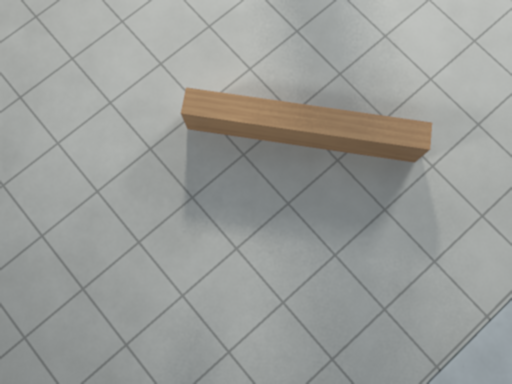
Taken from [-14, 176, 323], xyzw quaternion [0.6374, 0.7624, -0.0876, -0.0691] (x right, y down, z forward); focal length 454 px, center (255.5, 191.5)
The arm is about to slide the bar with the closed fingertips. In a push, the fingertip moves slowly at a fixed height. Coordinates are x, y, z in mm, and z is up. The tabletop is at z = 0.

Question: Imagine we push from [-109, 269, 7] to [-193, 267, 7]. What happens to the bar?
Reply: It slides, and turns counterclockwise by about 35° (seen from above).
